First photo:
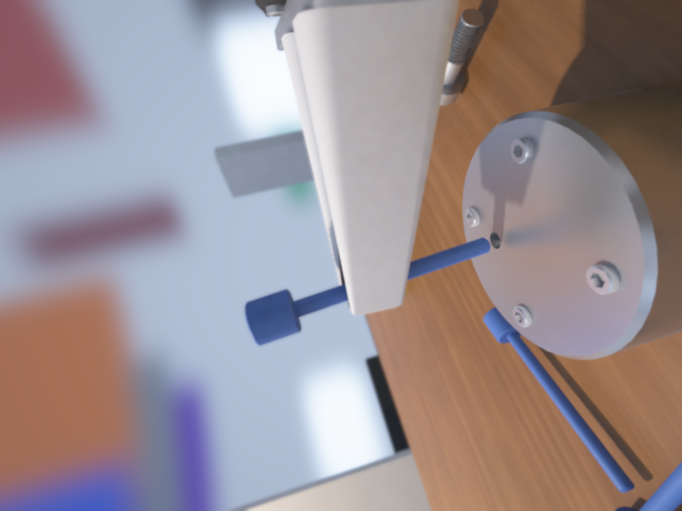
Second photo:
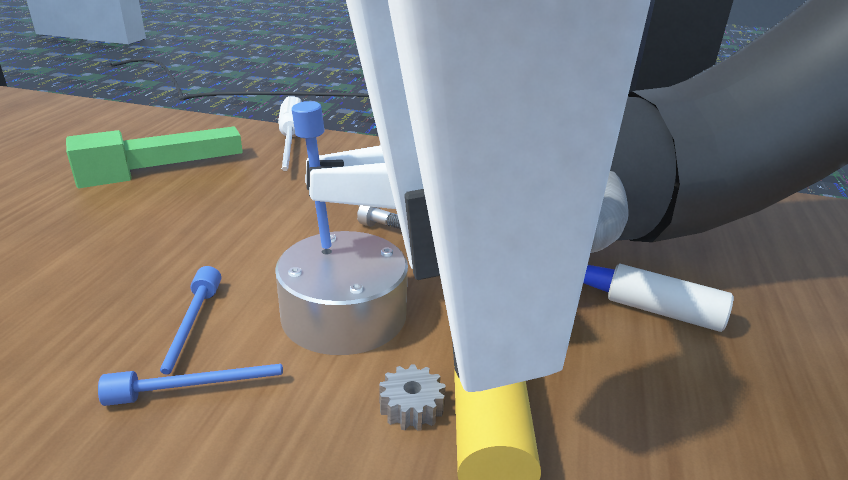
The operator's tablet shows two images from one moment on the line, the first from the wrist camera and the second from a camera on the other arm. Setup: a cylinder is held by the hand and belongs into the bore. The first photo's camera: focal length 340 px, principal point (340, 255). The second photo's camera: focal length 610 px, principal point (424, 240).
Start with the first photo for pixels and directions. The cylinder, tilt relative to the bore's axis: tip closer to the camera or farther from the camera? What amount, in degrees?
closer, 3°
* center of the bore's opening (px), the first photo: (495, 240)
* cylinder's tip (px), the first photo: (487, 244)
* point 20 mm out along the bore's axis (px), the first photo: (428, 258)
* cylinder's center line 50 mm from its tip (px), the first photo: (313, 303)
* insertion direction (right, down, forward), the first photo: [0.96, -0.24, 0.13]
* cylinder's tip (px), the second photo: (326, 247)
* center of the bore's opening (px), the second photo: (326, 251)
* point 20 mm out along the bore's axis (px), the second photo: (324, 213)
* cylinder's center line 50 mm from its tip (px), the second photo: (311, 145)
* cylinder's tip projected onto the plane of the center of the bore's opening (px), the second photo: (327, 252)
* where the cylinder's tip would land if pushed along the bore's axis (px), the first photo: (496, 241)
